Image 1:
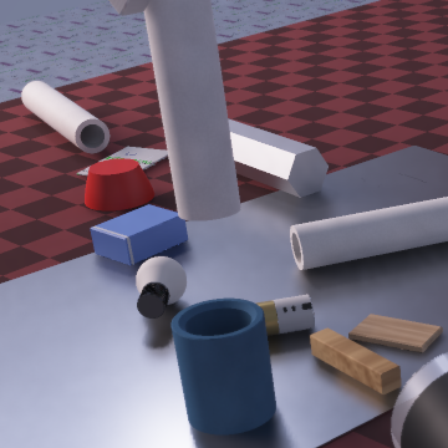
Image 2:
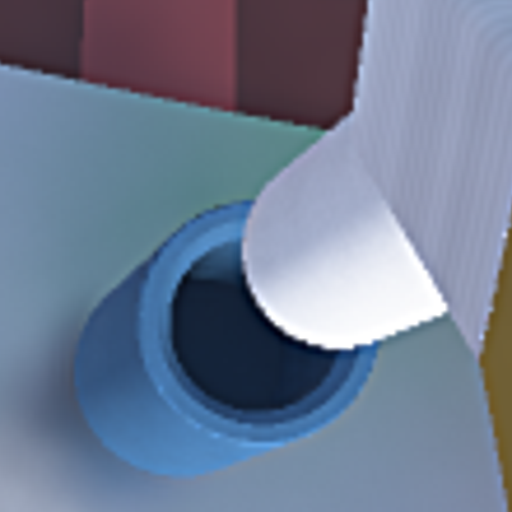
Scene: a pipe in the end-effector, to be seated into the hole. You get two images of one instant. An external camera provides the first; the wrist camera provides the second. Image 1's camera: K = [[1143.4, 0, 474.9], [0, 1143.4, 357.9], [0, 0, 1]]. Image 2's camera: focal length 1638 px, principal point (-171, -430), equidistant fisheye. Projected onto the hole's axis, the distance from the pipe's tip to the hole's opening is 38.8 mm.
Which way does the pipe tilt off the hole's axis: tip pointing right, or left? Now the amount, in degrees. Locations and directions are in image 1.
0.2° right
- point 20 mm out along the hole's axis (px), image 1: (209, 266)
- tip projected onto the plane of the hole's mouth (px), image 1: (225, 313)
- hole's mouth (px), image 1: (217, 317)
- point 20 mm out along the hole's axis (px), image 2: (314, 286)
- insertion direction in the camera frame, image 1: [0.03, 0.87, 0.48]
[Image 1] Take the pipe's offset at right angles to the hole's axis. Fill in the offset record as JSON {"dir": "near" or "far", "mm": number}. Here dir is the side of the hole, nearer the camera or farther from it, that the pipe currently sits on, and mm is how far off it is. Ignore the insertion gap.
{"dir": "far", "mm": 2.5}
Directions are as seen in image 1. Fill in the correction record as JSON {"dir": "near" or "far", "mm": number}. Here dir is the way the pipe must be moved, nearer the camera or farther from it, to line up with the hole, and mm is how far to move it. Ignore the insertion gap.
{"dir": "near", "mm": 2.5}
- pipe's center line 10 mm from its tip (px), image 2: (368, 231)
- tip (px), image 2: (339, 249)
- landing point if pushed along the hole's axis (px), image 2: (233, 321)
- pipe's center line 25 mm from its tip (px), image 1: (198, 138)
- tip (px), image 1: (209, 211)
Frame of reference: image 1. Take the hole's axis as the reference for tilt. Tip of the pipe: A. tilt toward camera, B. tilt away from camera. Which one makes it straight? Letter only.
B
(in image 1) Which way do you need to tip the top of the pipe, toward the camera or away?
toward
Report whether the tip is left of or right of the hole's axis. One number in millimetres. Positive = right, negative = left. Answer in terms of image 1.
2.9
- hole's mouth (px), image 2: (262, 320)
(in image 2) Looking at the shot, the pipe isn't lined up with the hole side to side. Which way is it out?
Left
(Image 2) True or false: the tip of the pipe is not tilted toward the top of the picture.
False
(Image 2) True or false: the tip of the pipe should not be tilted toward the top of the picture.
True
